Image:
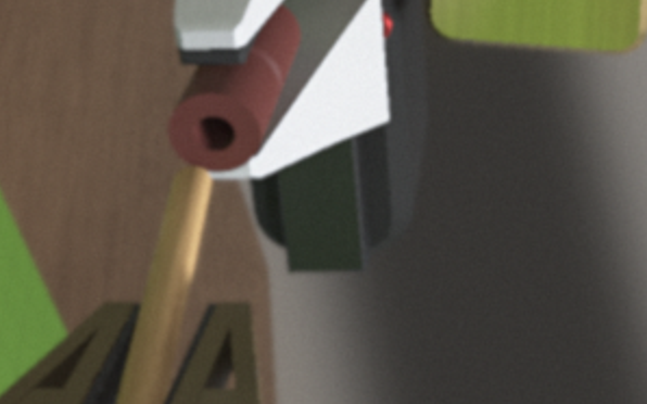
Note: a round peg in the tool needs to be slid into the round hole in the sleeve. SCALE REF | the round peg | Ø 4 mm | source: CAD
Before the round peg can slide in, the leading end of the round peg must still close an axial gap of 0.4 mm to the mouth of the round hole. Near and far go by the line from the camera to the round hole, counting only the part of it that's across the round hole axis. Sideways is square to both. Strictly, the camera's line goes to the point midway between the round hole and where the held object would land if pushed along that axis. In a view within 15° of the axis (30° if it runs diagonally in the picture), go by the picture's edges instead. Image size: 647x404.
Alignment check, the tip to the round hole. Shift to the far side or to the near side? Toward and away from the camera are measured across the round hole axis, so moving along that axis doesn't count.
near side
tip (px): [192, 181]
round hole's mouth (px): [214, 133]
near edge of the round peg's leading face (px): [199, 167]
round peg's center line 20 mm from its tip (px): [163, 308]
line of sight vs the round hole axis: 36 degrees
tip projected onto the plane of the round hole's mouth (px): [193, 179]
